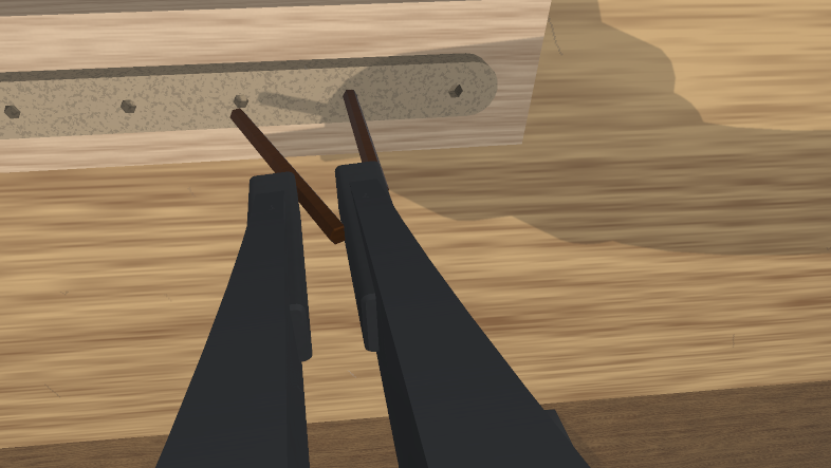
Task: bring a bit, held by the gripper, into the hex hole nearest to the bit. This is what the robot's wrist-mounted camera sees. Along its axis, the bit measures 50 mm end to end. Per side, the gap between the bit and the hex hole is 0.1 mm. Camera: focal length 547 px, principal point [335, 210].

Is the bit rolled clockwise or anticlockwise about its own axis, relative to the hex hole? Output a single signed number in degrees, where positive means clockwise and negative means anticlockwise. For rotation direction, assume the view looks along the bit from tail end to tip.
-4.5

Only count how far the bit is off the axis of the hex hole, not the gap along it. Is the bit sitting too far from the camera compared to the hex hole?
No

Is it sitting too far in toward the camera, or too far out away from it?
Too far in toward the camera

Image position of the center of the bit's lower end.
[237, 114]

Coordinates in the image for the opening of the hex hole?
[240, 101]

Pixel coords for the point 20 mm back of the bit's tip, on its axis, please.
[270, 153]

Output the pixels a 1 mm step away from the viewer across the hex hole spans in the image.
3.7

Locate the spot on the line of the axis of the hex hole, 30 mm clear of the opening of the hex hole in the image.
[234, 159]

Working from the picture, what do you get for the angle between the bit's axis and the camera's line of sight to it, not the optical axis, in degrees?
28.9 deg

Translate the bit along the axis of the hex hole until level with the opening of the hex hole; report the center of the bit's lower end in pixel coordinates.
[240, 88]
